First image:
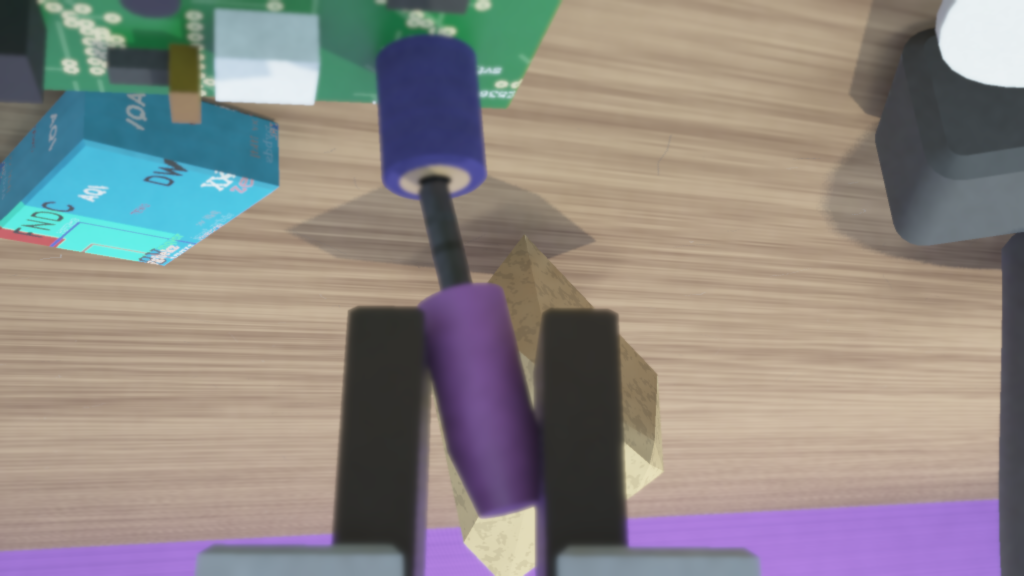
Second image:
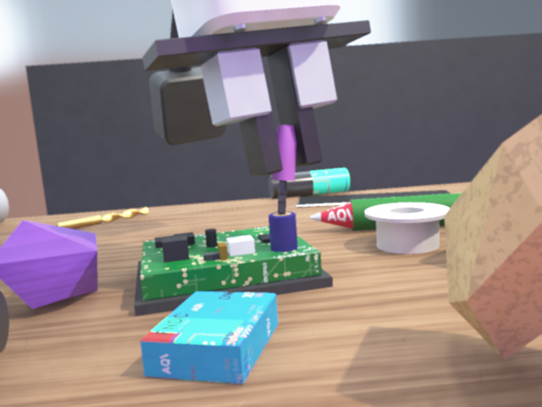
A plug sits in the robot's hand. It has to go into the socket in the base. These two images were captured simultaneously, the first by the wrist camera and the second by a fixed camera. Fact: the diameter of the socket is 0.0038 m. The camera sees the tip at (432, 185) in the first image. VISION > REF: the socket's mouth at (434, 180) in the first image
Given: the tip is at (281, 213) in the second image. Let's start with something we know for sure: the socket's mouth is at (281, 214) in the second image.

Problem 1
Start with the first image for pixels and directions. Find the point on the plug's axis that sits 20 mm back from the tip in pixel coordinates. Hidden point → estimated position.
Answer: (472, 353)
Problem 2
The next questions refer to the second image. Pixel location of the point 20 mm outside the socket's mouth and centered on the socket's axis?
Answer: (278, 166)
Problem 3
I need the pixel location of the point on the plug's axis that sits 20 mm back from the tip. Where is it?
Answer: (283, 165)
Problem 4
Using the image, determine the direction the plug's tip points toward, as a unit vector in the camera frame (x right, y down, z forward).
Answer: [-0.05, 1.00, 0.07]
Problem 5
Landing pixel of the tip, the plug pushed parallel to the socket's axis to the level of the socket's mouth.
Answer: (281, 214)
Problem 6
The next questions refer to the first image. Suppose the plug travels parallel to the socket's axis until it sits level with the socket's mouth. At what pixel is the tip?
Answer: (432, 182)
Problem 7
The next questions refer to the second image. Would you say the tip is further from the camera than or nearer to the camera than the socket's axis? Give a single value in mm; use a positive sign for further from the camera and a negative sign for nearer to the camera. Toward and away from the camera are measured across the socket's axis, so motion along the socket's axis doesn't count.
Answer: -0.5
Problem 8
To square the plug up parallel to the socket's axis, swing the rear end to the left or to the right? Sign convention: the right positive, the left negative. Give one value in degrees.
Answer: -6.7
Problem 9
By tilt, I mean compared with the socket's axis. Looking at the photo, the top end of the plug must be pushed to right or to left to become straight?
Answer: left
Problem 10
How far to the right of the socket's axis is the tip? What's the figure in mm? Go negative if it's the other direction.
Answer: -0.1
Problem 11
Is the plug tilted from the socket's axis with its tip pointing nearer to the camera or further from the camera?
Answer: nearer
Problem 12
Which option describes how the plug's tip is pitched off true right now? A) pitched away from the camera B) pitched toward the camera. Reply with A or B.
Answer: B
